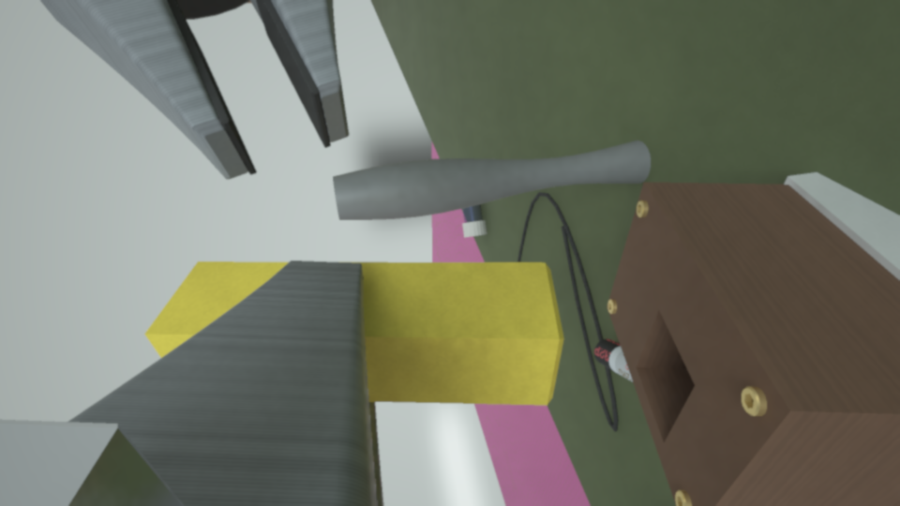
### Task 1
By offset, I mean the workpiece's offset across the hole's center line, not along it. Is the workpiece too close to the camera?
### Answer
Yes.
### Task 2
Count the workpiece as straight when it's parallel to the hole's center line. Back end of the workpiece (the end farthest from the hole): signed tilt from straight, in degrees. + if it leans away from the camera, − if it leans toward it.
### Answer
2°
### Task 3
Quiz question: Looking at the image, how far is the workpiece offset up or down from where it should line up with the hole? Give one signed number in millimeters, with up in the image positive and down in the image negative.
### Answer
+9.2 mm
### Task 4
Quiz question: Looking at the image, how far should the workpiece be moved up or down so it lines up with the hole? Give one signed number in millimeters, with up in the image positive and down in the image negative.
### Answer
-9.2 mm
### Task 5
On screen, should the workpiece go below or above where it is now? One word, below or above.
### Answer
below
